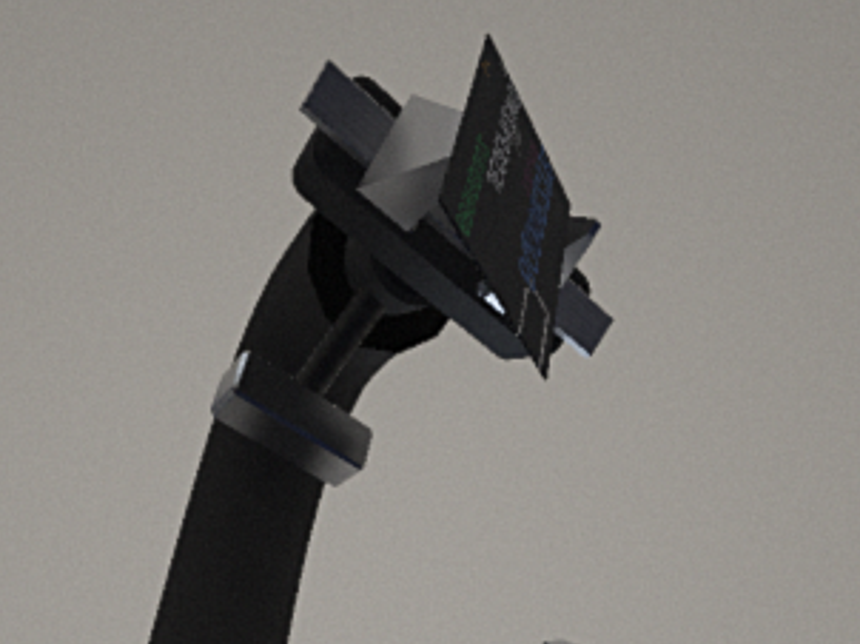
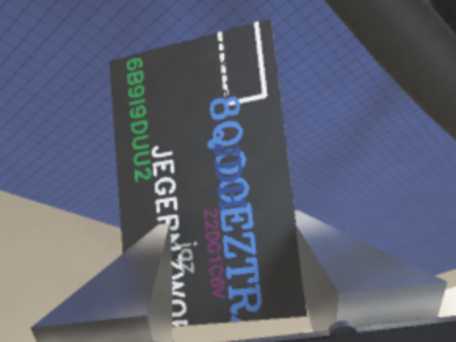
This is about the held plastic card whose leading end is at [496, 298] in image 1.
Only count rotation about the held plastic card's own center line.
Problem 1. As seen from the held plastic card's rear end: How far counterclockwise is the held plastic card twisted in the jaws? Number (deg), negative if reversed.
18

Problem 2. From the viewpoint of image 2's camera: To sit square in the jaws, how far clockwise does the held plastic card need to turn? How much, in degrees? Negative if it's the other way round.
18

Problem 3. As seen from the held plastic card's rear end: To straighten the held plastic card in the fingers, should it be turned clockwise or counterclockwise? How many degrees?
18° clockwise
